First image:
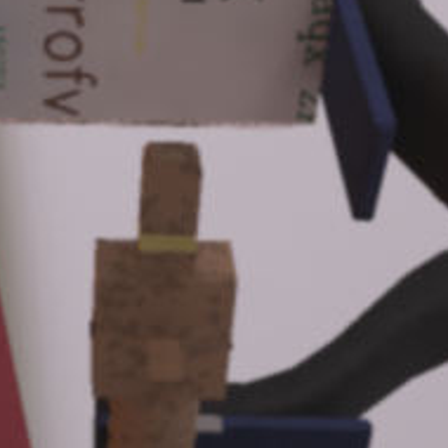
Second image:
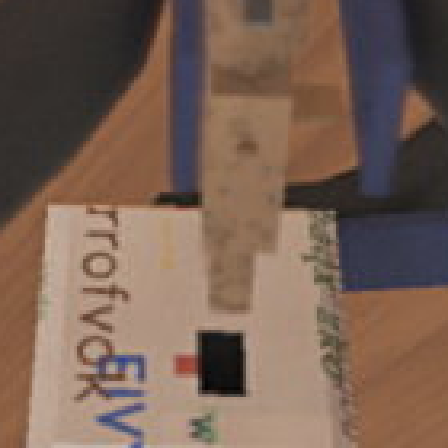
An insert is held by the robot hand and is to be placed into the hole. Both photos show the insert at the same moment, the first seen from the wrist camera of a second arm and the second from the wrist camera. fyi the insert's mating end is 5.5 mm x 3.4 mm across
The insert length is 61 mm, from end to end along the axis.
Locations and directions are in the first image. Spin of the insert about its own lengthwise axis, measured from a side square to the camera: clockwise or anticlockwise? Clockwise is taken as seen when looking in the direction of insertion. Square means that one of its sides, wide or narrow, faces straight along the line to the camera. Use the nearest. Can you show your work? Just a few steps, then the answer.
Across its tip, its midline runs from [150, 150] to [195, 151]
Square to the camera, that would run from [150, 148] to [195, 153]
So it's rolled about 7° clockwise
Answer: Clockwise
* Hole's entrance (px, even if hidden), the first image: [179, 66]
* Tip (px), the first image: [173, 150]
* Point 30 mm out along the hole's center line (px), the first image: [161, 310]
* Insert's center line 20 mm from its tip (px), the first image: [161, 308]
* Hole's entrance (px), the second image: [221, 362]
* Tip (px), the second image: [227, 289]
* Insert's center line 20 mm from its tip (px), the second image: [241, 118]
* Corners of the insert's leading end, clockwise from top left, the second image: [210, 266], [243, 267], [245, 313], [211, 312]
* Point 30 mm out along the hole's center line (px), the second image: [241, 114]
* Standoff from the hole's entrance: 9.7 mm
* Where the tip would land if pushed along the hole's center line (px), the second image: [221, 362]
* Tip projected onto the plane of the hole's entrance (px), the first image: [179, 66]
